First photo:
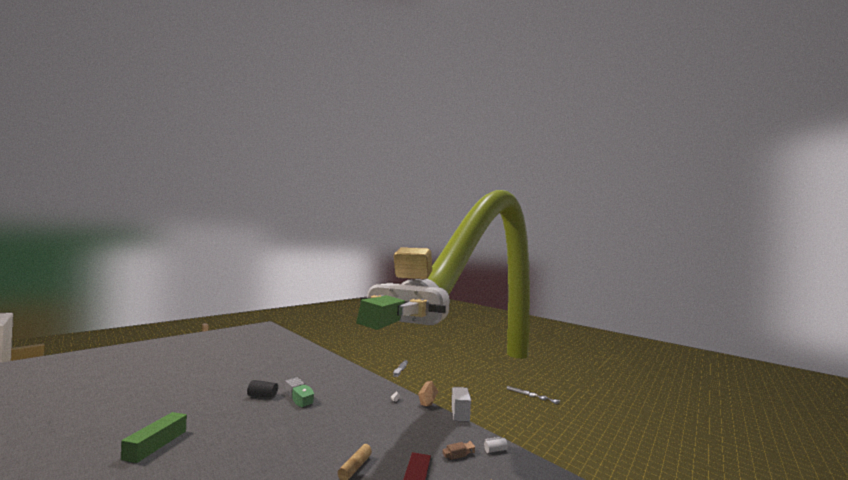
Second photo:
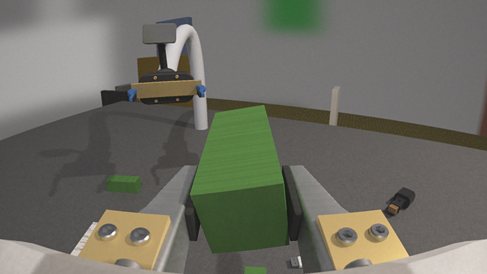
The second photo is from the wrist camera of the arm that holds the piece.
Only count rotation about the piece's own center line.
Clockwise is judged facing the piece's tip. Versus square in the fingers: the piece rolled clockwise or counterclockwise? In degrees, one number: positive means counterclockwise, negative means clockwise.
-10
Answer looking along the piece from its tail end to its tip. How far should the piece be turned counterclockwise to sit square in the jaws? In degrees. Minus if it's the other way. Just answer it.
-10
